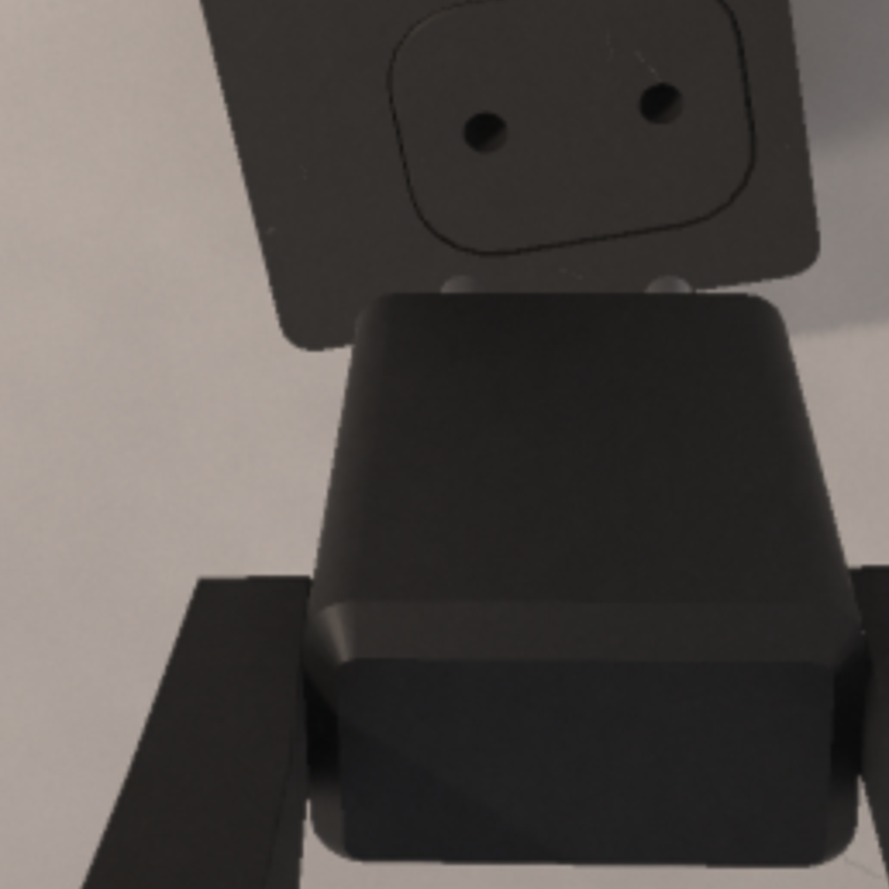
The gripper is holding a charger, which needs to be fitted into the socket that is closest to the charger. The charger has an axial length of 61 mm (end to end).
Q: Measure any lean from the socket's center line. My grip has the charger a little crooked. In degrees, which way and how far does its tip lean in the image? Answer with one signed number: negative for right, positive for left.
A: -2°
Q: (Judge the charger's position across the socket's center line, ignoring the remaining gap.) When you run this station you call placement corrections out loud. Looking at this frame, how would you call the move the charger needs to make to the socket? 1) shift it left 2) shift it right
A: 2
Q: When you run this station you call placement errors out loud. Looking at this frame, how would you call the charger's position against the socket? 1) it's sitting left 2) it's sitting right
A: 1
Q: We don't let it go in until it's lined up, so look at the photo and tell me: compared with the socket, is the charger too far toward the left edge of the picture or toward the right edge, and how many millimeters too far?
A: Toward the left edge, 2.9 mm
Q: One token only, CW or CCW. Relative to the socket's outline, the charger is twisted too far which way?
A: CW
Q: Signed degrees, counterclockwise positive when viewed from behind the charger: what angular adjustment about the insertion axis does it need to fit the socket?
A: +9
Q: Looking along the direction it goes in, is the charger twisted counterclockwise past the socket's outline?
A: No.
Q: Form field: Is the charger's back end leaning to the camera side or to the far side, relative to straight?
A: The back end leans 3° to the camera side.
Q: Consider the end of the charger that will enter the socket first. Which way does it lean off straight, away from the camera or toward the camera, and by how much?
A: Away from the camera, 3°
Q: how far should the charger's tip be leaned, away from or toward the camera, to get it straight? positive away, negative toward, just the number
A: -3°
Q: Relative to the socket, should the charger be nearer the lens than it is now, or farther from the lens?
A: Nearer
